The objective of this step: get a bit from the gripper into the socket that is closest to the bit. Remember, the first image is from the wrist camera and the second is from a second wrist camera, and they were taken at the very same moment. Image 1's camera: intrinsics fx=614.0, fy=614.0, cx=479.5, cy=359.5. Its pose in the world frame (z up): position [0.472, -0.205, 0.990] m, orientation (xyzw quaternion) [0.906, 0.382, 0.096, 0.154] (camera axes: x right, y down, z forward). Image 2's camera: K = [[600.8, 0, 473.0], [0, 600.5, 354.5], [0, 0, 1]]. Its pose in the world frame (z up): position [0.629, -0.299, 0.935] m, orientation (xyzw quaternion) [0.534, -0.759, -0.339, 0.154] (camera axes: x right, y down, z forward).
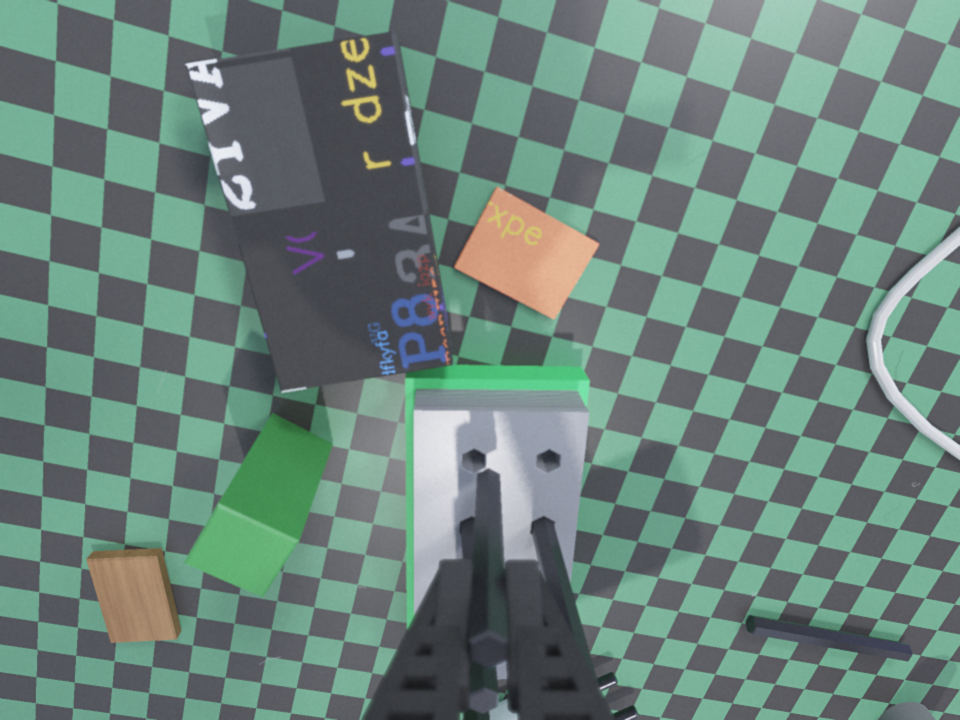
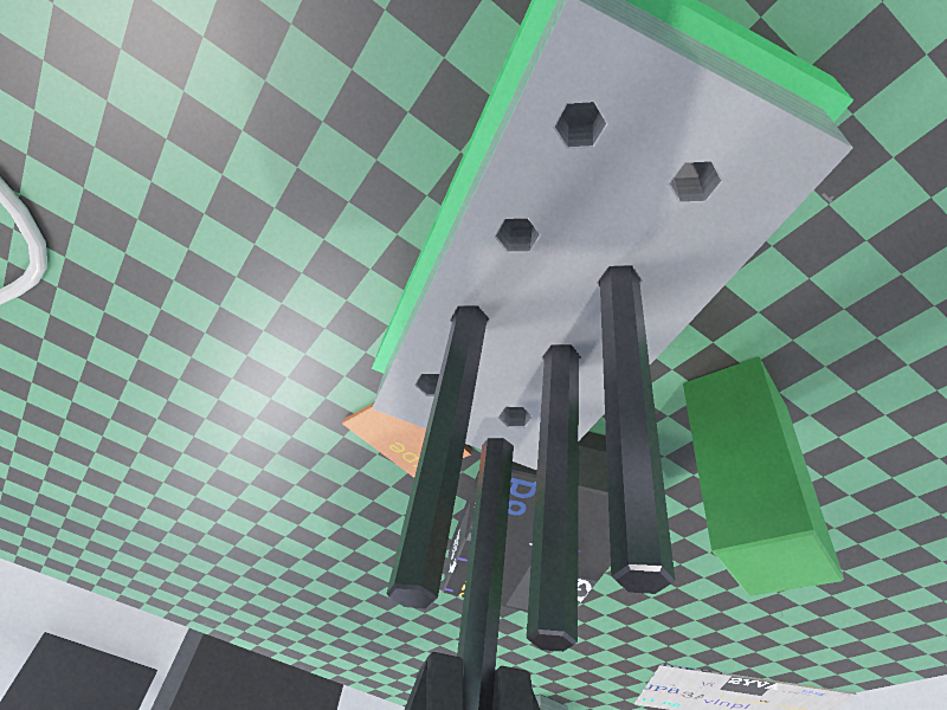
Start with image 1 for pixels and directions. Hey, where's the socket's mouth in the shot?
[473, 461]

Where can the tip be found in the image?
[488, 479]

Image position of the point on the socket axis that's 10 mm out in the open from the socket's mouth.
[475, 481]

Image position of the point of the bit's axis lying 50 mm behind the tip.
[488, 598]

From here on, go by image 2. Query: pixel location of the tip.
[498, 443]

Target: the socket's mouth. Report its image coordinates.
[515, 417]

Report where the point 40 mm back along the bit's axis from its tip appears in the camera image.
[477, 650]

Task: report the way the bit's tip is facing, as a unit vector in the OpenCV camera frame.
[0.11, -0.78, 0.61]

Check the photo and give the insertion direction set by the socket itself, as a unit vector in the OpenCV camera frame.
[0.13, -0.68, 0.72]

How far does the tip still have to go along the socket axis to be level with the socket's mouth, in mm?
9 mm

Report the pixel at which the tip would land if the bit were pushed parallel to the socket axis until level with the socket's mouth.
[502, 412]

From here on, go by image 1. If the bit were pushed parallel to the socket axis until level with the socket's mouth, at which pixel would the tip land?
[486, 461]

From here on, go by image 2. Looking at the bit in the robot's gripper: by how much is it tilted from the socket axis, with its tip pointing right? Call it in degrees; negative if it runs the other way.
-1.2

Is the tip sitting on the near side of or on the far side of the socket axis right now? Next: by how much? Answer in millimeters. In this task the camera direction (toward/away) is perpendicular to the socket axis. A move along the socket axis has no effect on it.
near side, 1 mm

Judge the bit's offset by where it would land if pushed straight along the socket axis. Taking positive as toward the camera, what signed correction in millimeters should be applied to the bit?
-1 mm

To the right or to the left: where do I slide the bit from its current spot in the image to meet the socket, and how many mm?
To the right, 3 mm

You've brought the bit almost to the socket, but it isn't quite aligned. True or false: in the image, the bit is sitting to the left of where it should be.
True

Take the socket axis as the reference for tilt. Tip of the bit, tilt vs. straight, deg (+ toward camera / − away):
8.8°

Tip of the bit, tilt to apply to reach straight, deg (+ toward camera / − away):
-8.8°
